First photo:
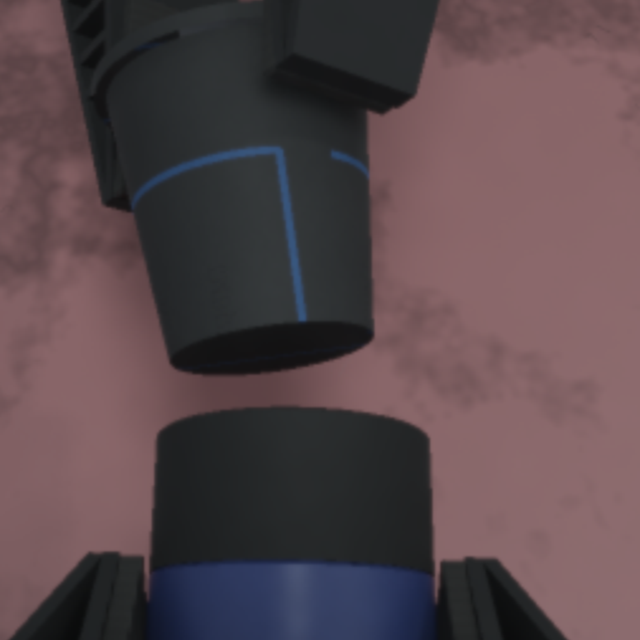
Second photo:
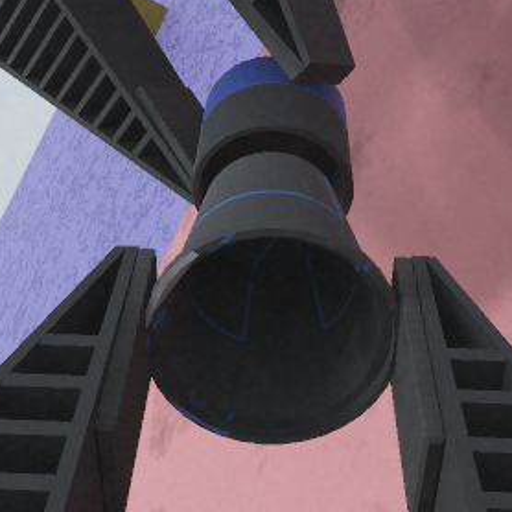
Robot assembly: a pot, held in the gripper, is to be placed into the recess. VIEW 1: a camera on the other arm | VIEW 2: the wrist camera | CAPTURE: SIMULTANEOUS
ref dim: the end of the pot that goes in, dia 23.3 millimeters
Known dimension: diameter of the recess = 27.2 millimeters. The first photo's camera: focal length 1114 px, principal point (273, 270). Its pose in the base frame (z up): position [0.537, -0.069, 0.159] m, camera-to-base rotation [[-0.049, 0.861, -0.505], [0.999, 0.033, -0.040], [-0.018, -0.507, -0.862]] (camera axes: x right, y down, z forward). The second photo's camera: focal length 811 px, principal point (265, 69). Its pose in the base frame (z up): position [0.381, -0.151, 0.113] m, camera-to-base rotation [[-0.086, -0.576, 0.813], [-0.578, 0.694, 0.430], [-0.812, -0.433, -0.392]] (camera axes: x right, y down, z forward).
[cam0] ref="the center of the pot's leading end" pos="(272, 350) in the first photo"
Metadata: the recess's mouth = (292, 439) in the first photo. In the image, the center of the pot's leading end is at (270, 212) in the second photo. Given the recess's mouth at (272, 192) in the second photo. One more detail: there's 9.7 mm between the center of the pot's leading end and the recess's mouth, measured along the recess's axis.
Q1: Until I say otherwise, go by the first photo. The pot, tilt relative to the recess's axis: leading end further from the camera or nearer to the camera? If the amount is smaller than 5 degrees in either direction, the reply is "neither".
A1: neither

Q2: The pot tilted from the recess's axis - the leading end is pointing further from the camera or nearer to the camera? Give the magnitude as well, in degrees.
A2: 4 degrees further

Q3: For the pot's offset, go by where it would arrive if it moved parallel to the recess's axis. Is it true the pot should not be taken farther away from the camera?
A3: No

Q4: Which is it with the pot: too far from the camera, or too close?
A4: Too close to the camera, 1.7 mm.

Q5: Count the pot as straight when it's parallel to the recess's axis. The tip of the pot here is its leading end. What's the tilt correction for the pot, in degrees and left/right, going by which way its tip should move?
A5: 8° left

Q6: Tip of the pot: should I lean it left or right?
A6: Left.

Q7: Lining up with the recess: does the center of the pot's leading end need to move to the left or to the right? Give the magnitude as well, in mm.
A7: 2.5 mm right

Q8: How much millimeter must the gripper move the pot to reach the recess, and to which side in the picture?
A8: 2.5 mm to the right
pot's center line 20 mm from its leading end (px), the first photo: (250, 186)
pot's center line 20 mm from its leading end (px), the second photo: (271, 279)
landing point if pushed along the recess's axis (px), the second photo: (271, 179)
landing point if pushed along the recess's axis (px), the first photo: (270, 435)

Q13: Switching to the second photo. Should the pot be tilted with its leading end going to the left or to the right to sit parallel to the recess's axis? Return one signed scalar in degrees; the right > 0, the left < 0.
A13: 1
